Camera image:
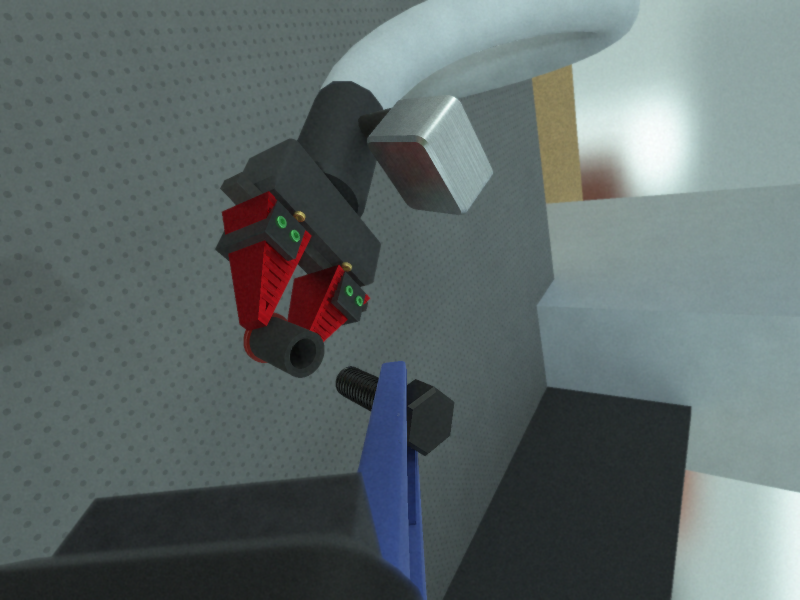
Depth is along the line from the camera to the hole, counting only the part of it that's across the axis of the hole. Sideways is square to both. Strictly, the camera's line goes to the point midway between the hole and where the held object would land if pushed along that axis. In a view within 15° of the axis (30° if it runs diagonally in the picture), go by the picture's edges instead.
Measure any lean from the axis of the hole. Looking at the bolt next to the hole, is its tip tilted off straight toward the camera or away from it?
Its tip is tilted off away from the camera.
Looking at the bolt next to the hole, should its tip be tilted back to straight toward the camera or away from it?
Its tip should be tilted back toward the camera.
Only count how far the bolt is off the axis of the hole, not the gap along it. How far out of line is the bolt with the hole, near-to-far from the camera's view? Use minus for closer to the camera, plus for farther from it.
-1.7 mm
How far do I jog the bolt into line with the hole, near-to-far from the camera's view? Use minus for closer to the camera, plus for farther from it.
+1.7 mm
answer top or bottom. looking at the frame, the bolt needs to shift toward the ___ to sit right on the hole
top
